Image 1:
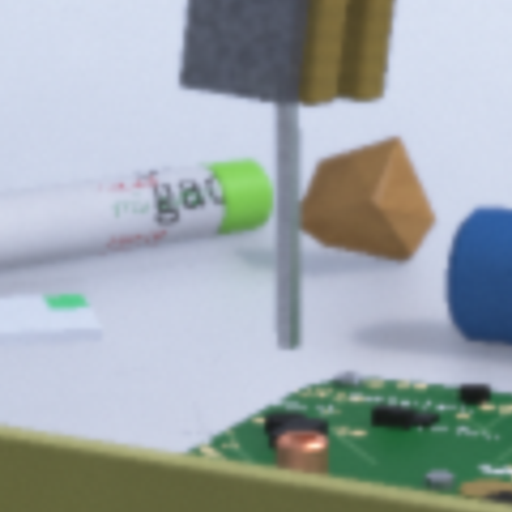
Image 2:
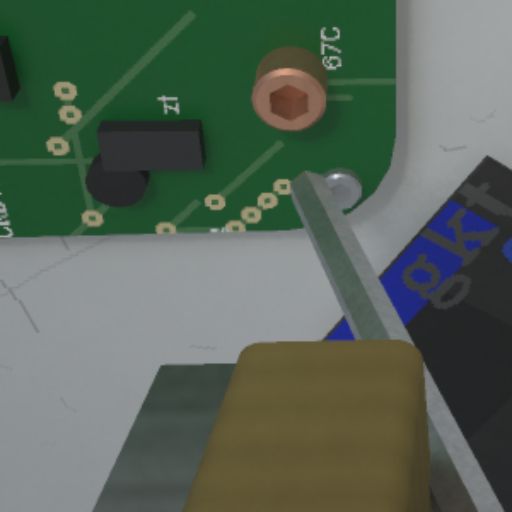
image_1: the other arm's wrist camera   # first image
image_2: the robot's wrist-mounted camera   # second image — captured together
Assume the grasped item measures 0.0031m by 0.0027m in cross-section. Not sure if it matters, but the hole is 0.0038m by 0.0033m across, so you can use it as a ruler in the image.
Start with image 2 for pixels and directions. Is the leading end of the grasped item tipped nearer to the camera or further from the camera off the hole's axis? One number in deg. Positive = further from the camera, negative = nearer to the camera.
+10
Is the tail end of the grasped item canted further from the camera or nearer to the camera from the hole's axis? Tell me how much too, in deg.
10° nearer
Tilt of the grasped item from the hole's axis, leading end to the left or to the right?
left
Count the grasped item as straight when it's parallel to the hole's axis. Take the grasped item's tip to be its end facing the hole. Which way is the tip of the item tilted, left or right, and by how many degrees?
Left, 14 degrees
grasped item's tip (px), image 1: (288, 345)
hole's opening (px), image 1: (302, 438)
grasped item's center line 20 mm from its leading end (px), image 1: (287, 195)
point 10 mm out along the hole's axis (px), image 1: (301, 359)
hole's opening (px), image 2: (289, 102)
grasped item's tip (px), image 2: (307, 186)
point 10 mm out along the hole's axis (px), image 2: (280, 165)
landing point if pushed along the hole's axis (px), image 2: (313, 109)
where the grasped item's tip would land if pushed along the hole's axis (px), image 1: (289, 442)
